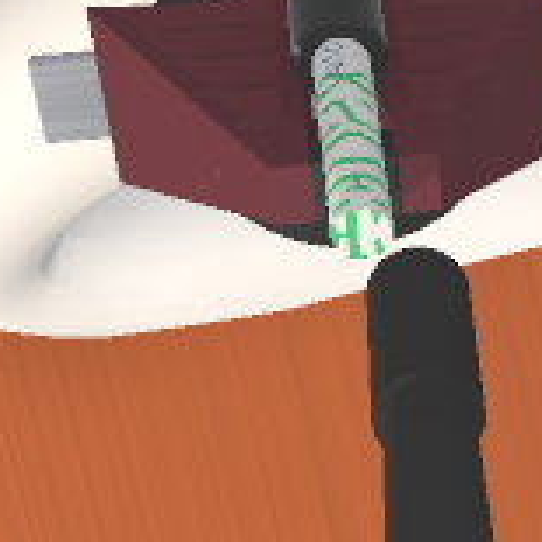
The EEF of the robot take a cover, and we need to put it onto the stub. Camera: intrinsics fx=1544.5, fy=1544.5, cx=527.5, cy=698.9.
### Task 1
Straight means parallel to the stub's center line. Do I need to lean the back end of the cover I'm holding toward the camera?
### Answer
No.
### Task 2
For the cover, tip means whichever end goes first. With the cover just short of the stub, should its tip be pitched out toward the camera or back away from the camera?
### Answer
Out toward the camera
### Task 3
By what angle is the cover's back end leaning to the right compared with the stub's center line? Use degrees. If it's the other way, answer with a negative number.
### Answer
-2.2
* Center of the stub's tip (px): [362, 234]
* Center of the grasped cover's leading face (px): [417, 292]
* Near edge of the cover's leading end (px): [412, 245]
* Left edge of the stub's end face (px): [331, 238]
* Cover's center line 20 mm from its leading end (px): [426, 394]
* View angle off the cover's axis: 30.6°
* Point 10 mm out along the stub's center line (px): [369, 292]
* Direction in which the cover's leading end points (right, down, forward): [-0.10, -0.71, 0.70]
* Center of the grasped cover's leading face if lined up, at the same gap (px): [370, 299]
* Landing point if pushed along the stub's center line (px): [408, 227]
